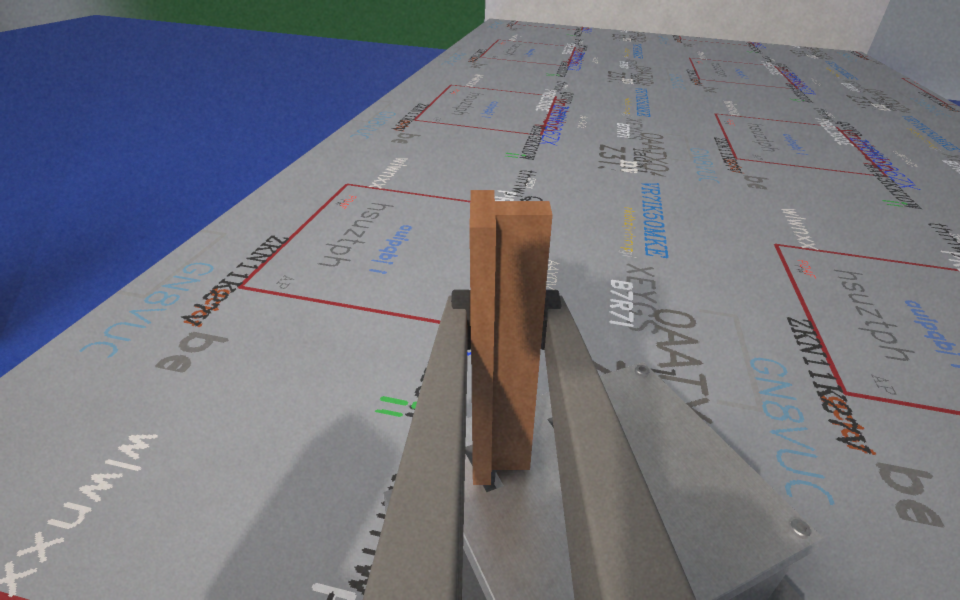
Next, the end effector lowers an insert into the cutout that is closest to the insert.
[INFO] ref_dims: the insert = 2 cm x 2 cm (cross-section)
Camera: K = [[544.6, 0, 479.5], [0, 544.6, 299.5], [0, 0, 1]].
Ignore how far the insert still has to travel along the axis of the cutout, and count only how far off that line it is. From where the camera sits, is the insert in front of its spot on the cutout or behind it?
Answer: in front
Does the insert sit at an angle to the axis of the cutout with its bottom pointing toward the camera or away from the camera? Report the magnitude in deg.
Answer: away, 1°
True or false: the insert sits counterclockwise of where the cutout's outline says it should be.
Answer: False.
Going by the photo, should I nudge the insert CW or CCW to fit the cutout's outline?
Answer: Nudge it 25° CCW.
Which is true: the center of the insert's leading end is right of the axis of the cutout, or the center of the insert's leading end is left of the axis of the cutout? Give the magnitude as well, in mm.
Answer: right, 1 mm
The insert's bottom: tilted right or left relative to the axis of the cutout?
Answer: right
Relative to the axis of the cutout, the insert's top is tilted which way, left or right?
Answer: left
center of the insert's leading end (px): [501, 460]
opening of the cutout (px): [499, 460]
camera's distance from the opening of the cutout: 20.4 cm
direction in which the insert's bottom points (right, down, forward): [0.00, 0.80, 0.59]
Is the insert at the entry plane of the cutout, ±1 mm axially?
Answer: yes
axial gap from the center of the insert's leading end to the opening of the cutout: 1 mm
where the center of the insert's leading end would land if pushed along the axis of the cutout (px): [501, 462]
